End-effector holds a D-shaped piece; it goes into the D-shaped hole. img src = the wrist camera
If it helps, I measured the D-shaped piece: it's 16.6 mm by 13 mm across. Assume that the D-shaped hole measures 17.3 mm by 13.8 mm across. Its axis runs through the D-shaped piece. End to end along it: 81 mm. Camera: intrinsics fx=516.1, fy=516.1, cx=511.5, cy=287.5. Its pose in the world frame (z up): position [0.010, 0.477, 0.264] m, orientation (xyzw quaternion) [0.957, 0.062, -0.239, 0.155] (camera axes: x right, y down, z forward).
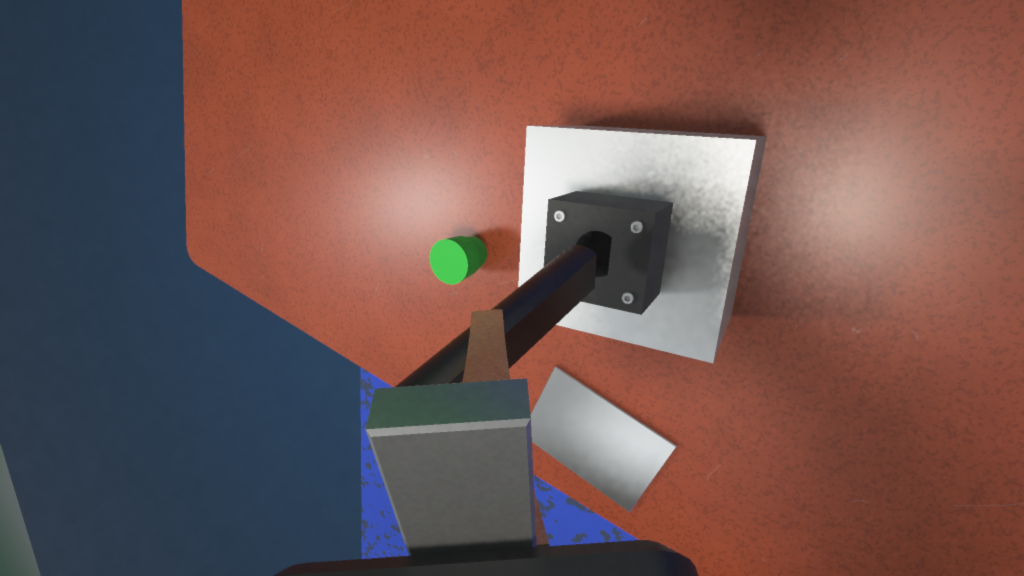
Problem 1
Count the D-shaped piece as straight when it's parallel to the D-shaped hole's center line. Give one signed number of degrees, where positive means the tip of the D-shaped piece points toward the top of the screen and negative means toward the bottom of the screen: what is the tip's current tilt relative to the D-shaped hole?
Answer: 16.5
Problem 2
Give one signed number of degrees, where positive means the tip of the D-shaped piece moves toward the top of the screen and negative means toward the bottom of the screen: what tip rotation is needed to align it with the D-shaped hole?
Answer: -16.5
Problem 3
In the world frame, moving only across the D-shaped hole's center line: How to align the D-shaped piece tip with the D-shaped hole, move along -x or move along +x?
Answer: -x
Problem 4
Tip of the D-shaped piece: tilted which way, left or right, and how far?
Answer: 11.4° to the right
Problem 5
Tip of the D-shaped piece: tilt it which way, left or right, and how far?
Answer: 11.4° to the left
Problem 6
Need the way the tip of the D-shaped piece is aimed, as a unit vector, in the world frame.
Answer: [0.18, 0.29, -0.94]
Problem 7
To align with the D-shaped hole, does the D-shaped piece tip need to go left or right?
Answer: left
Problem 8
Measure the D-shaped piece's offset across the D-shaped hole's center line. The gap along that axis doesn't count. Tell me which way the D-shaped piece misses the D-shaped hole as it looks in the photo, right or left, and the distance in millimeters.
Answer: Right, 2.1 millimeters
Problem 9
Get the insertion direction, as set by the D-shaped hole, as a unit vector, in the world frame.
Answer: [0.00, 0.00, -1.00]
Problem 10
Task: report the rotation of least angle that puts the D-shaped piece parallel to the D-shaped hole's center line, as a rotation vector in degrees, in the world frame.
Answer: [-17, 11, 0]
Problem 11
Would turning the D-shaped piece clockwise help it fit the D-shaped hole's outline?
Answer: No.
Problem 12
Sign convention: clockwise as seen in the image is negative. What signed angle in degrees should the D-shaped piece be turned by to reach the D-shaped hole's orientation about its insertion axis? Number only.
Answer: 5.1
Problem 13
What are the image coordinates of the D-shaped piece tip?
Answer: (583, 267)
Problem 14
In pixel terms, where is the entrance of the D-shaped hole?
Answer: (596, 254)
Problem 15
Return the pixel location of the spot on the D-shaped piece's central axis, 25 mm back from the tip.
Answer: (539, 305)
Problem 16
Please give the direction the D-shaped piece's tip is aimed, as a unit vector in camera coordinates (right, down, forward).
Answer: [0.62, -0.49, 0.61]
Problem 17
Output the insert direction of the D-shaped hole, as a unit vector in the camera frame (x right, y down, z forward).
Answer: [0.48, -0.27, 0.84]
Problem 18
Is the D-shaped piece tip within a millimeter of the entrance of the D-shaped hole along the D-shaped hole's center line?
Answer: no
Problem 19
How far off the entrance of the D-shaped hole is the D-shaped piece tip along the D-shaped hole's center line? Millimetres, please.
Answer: 18.7 mm
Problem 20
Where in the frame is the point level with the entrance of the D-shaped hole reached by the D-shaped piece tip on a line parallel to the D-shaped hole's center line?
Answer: (601, 255)
